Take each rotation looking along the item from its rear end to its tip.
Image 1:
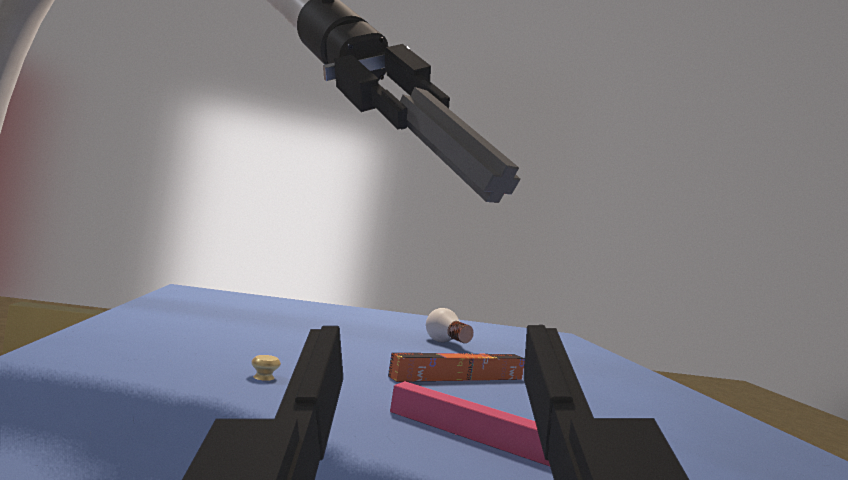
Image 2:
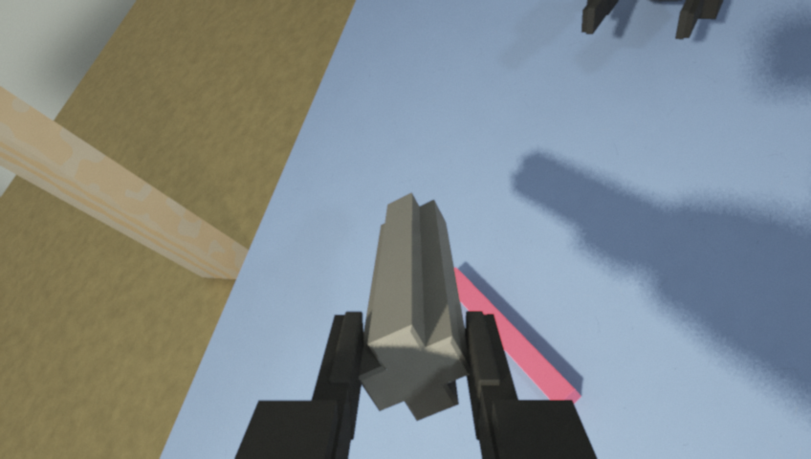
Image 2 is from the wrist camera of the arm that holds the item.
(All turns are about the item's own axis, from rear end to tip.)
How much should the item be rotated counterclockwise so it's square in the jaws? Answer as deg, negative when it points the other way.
-27
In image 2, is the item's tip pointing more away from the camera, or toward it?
away
